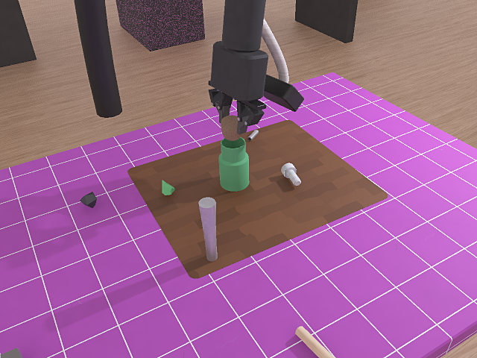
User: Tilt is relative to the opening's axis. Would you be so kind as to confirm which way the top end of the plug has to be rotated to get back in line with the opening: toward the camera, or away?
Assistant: Away

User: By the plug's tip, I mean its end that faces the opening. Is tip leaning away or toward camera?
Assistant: away

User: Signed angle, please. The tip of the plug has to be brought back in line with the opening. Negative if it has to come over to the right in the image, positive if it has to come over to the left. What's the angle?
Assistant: -7°

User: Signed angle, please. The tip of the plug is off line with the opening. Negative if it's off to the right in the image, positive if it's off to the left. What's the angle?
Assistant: 7°
